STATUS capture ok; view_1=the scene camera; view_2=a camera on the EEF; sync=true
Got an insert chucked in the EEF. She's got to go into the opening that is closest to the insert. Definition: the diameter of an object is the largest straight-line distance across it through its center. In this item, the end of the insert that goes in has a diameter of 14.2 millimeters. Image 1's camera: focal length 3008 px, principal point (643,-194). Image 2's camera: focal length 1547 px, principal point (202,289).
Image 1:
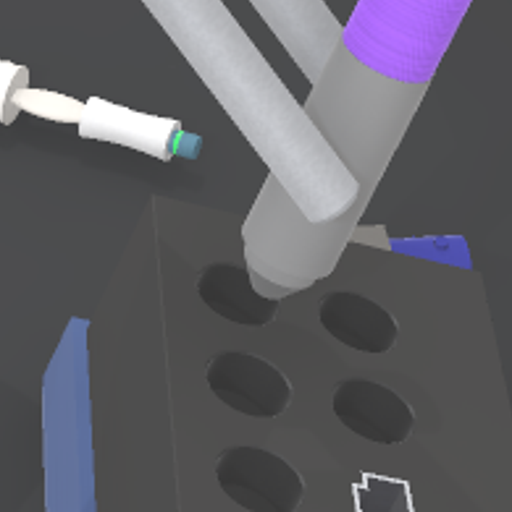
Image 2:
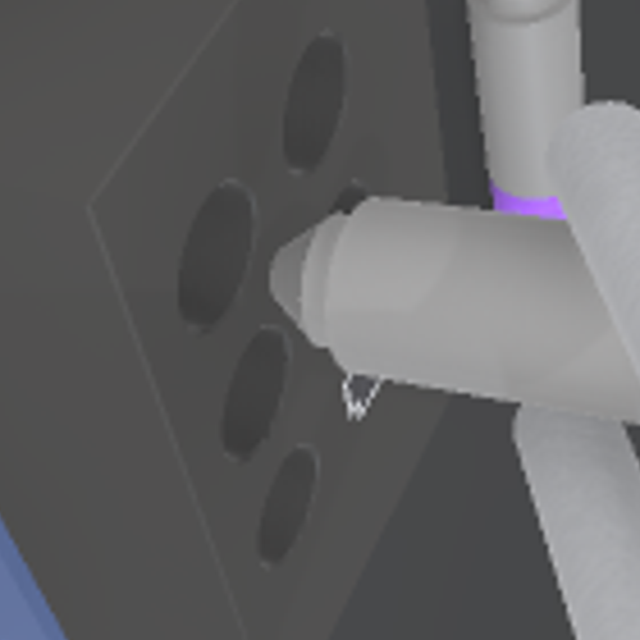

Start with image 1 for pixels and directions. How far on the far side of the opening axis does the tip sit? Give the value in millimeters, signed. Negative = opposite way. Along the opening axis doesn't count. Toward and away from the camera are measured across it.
-2.5

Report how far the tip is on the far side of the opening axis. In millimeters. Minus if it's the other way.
-2.5

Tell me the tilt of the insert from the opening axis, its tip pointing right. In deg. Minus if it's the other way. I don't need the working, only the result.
0

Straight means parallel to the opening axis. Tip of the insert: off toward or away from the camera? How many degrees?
Toward, 7°

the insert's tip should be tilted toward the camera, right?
no

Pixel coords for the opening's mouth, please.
(238,293)

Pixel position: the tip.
(266,289)

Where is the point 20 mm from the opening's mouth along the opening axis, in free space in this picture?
(279,213)

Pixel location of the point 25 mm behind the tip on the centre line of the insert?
(322,180)

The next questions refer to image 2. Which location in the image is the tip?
(283,273)

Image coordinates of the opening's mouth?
(219,257)

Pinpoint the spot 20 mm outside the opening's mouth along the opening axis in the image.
(394,304)

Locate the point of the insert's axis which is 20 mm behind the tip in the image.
(459,299)

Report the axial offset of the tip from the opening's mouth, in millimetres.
5.4 mm

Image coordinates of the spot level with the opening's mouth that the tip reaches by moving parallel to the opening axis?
(239,261)

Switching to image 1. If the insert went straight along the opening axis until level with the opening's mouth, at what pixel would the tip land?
(255,310)

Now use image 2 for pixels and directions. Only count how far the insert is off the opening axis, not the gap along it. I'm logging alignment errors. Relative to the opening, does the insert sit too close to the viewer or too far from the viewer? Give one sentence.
It sits too far from the viewer.
